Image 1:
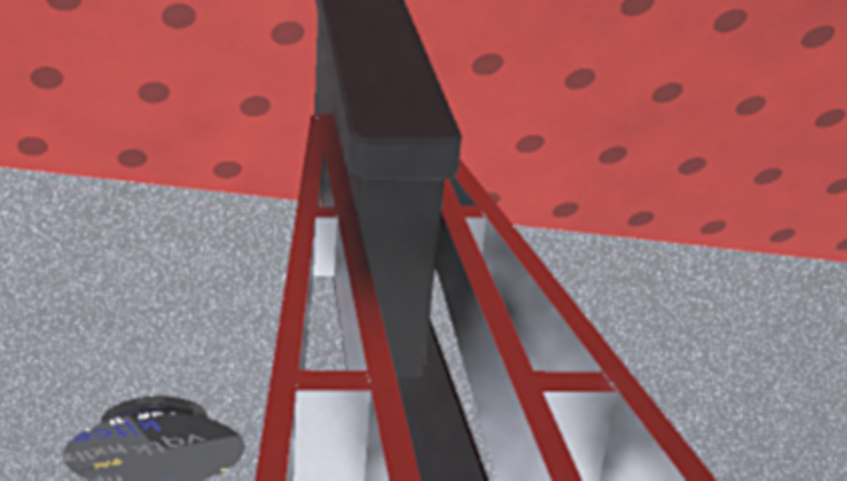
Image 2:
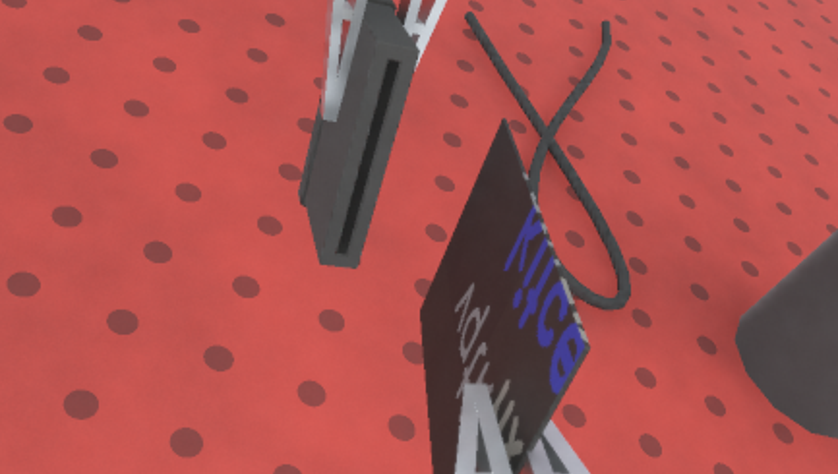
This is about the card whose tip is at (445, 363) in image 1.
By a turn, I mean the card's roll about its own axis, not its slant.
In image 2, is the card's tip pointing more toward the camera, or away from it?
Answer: Away
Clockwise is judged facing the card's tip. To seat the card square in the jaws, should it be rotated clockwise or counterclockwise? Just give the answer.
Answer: Clockwise
